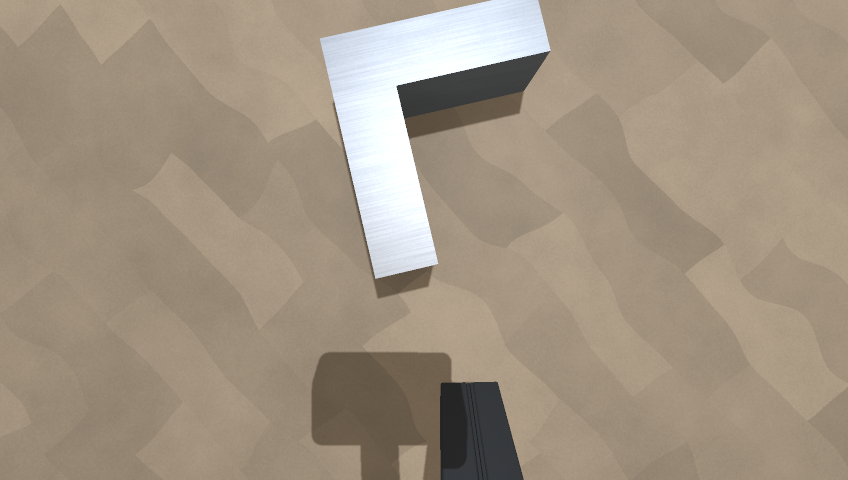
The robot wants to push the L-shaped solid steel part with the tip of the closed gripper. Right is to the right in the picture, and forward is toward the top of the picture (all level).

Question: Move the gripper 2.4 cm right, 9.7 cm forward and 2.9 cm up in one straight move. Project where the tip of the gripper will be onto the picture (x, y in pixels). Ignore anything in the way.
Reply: [564, 92]

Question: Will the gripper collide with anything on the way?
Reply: No.

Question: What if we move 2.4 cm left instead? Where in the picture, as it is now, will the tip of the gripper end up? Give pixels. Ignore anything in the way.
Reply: [400, 394]

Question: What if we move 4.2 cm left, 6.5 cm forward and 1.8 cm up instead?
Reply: [343, 209]
